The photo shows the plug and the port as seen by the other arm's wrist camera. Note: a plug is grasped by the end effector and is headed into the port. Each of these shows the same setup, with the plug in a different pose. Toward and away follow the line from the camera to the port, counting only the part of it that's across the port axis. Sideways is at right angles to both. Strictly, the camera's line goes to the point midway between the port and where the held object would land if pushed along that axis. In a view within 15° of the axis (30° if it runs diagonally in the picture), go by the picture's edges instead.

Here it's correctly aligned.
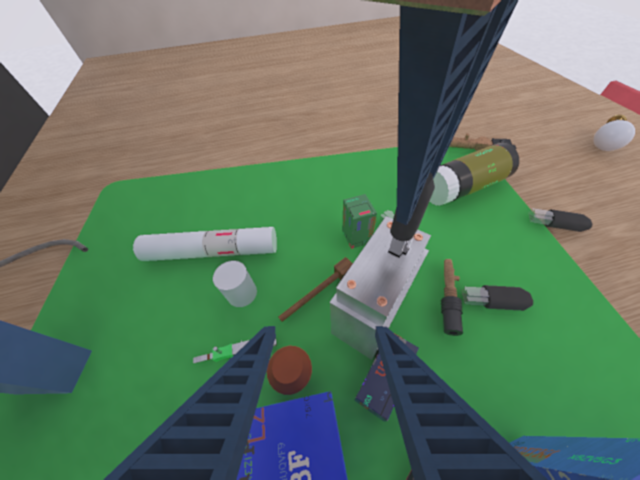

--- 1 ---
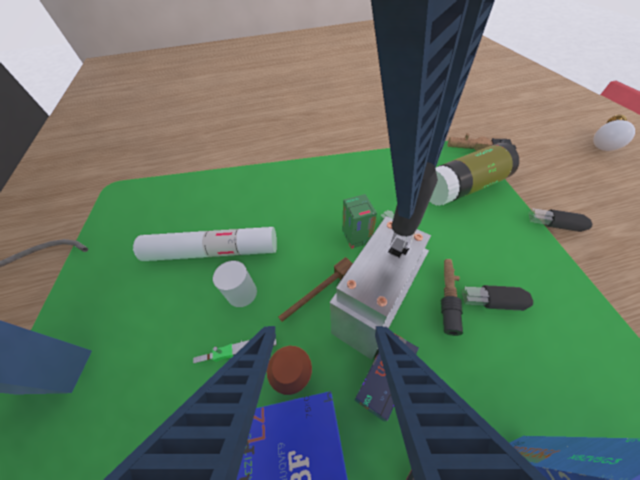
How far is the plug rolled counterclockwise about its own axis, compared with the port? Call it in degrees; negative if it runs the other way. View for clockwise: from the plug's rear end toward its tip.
-1
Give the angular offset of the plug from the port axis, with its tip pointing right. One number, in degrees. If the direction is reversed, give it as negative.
0
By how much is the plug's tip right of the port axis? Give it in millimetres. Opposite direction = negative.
0.0
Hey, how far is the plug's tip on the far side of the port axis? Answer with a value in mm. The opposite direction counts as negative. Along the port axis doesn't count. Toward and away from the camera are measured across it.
-0.2
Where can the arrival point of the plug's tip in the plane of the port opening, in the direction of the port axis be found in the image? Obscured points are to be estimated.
(397, 247)

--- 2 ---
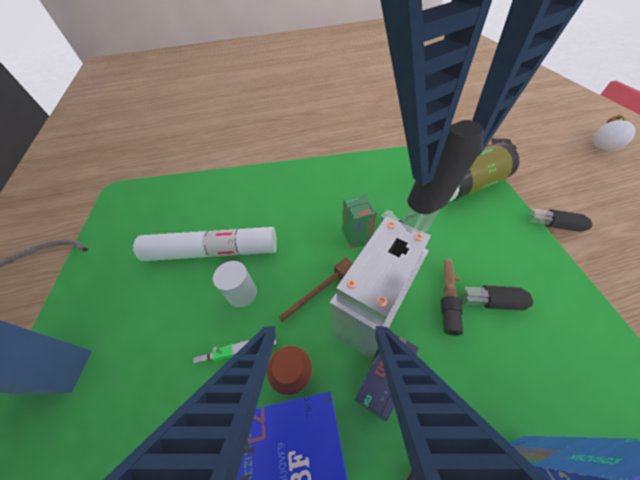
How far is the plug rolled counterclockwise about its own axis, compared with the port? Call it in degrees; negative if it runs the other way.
-26
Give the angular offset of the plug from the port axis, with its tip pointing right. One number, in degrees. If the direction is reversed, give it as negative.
-5
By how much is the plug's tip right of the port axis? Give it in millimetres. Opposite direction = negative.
3.9
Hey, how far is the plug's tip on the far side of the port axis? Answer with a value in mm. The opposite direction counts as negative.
-5.6
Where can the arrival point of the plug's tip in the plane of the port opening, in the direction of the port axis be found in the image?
(402, 257)

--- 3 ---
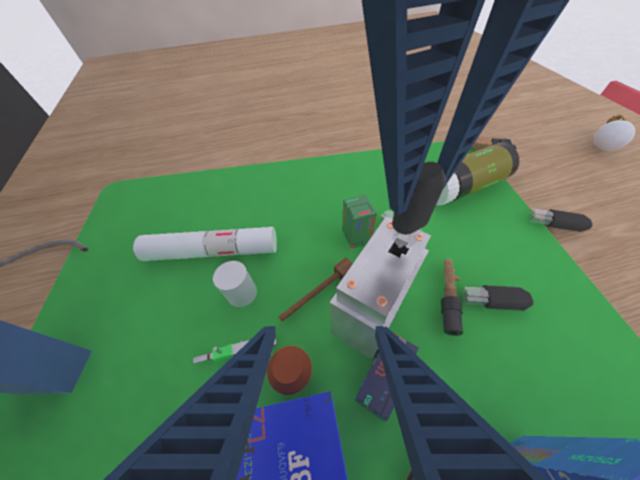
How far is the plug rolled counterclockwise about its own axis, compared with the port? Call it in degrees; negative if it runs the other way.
-28
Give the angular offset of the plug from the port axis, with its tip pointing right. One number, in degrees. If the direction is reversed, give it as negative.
1
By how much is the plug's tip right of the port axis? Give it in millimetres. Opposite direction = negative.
1.7
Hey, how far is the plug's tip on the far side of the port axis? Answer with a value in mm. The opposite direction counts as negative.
-1.3
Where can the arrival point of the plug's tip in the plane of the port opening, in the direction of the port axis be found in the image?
(400, 250)

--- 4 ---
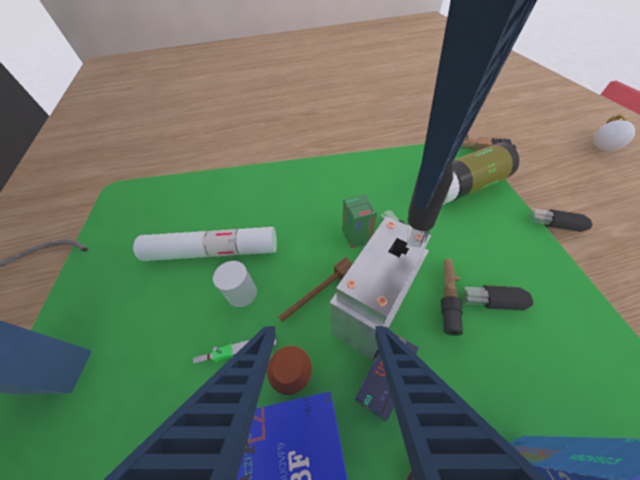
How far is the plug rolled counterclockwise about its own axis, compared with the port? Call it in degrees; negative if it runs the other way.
20
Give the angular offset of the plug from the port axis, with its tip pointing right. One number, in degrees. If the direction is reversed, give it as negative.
2
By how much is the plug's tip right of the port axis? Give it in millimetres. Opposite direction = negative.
5.9
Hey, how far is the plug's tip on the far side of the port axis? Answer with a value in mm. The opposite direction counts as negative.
-1.0
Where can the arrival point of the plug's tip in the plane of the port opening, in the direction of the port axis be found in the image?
(408, 252)
